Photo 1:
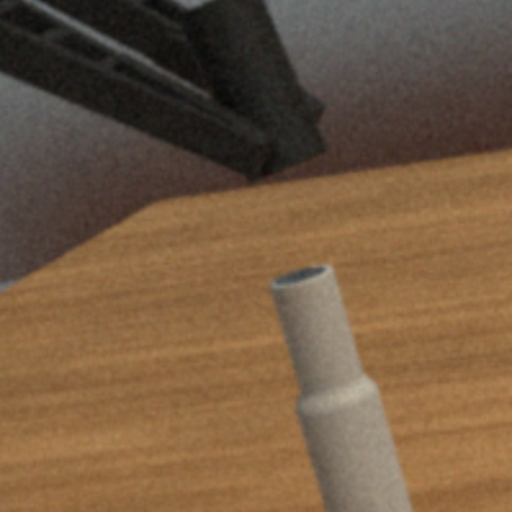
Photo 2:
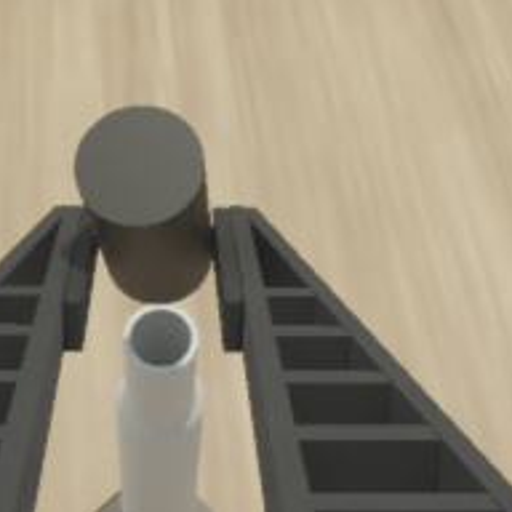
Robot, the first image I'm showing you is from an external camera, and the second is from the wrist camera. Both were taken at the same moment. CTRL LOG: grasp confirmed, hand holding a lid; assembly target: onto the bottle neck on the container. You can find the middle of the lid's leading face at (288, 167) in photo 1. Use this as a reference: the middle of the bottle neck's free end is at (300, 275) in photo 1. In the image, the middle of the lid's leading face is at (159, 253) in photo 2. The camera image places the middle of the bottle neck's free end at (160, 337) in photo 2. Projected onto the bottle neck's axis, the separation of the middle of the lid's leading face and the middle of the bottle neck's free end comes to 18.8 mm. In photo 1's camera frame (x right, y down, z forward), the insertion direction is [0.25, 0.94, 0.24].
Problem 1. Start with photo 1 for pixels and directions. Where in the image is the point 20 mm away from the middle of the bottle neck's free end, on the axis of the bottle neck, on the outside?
(268, 164)

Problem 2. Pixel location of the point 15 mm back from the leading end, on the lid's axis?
(253, 85)

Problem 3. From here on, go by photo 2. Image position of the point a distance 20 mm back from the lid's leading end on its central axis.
(146, 198)

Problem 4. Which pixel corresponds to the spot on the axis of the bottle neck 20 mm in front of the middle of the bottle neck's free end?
(161, 270)

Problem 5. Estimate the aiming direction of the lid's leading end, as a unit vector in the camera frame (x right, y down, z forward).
[0.05, 0.45, 0.89]

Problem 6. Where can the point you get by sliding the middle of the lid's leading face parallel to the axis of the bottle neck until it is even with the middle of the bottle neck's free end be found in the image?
(158, 316)

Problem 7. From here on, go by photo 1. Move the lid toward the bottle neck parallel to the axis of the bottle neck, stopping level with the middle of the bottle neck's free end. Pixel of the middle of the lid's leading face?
(319, 272)

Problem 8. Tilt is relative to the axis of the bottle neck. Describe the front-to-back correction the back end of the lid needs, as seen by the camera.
Leaning toward the camera

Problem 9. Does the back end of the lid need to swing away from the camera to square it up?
No

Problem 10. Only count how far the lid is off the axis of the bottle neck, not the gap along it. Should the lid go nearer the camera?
No

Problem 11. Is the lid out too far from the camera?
No
